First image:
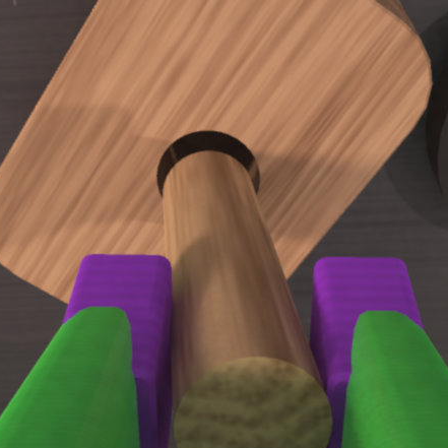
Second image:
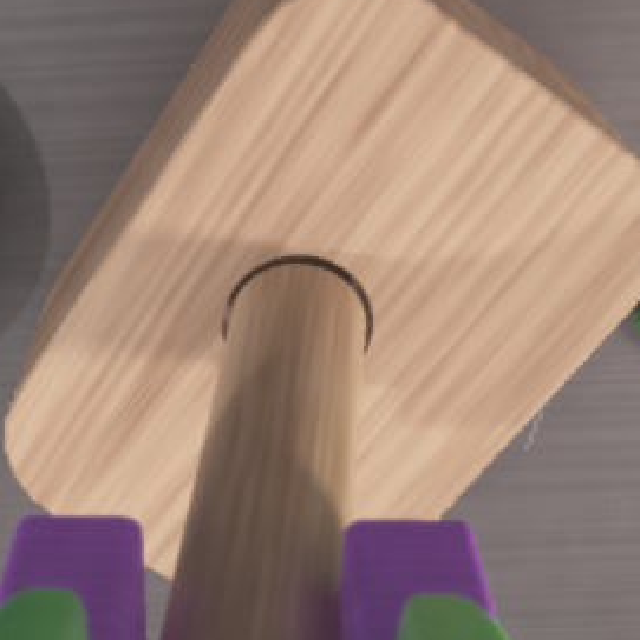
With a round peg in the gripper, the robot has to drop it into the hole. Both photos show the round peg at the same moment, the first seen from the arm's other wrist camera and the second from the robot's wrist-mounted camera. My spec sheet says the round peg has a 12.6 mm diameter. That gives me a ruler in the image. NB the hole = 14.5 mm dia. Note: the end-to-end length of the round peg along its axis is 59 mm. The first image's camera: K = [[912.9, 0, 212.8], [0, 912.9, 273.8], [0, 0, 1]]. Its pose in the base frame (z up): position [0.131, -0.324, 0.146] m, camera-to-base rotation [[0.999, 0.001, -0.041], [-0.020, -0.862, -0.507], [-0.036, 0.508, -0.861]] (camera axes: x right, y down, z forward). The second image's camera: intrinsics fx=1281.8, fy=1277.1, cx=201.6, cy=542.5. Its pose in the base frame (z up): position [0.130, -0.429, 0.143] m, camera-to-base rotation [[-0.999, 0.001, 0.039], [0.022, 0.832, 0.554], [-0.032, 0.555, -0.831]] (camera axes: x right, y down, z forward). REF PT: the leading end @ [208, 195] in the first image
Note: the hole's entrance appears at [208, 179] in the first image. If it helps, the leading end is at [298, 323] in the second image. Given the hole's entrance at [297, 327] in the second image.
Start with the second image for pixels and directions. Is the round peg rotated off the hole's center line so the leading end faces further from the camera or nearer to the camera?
Nearer
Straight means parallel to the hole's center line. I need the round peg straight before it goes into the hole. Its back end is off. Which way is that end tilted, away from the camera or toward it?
Away from the camera.
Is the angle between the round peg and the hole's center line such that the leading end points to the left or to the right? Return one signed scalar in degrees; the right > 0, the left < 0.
7
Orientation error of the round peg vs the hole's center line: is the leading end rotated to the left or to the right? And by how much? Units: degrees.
Right, 7°
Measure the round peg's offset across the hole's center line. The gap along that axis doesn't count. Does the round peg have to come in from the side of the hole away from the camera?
No
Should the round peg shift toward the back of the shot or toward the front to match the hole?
Toward the back
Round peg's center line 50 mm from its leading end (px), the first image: [242, 371]
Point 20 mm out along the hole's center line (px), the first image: [201, 248]
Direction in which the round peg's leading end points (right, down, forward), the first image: [-0.07, -0.39, 0.92]
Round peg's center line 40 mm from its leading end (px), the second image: [254, 621]
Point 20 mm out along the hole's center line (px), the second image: [304, 426]
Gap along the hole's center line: 2 mm
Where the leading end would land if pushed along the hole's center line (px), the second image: [297, 313]
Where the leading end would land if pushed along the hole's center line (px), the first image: [208, 187]
